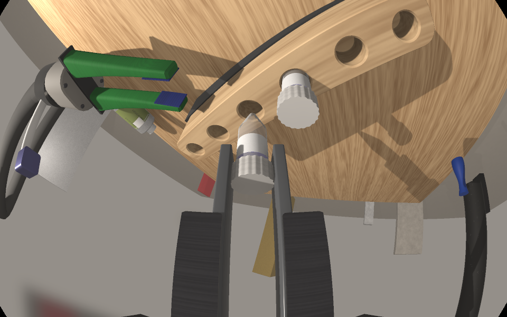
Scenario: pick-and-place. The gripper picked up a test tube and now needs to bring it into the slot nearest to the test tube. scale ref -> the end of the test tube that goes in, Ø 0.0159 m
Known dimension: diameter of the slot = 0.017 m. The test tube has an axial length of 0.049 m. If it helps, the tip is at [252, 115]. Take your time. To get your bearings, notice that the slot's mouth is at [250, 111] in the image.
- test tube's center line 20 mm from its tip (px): [252, 138]
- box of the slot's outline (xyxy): [237, 101, 263, 120]
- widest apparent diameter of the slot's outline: 25 px
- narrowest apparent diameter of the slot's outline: 19 px
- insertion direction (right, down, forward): [0.14, -0.82, 0.55]
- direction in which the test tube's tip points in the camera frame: [0.00, -0.80, 0.60]
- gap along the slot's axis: 8 mm
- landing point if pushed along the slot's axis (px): [254, 107]
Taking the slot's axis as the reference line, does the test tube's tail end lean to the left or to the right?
right
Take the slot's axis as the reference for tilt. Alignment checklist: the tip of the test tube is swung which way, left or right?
left
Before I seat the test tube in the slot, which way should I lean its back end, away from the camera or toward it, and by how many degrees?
Away from the camera, by 4 degrees.
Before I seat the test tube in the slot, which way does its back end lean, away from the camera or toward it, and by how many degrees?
Toward the camera, by 4 degrees.
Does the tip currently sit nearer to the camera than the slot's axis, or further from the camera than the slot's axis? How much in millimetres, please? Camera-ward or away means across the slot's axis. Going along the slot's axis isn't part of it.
4 mm nearer
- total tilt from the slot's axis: 8°
